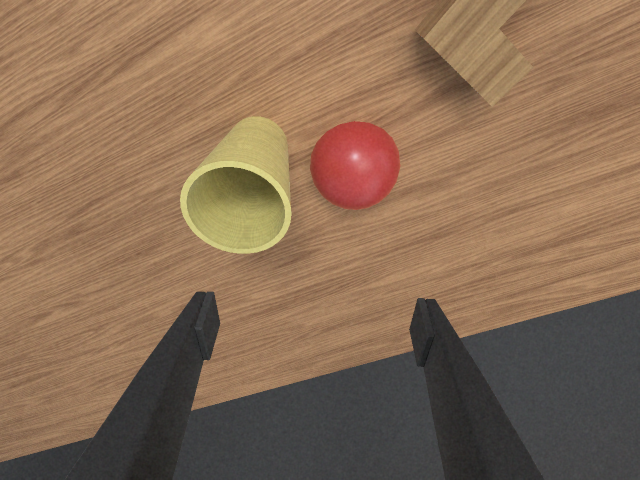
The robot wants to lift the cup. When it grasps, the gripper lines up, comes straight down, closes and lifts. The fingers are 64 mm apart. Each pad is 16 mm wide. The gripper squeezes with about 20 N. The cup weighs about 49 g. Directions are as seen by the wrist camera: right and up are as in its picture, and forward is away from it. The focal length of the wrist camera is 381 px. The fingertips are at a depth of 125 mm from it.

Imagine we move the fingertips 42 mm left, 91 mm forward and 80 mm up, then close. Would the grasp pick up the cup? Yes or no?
No

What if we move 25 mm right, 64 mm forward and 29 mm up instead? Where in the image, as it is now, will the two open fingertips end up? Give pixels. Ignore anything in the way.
(302, 227) and (431, 231)

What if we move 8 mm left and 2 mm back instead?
(190, 308) and (389, 314)
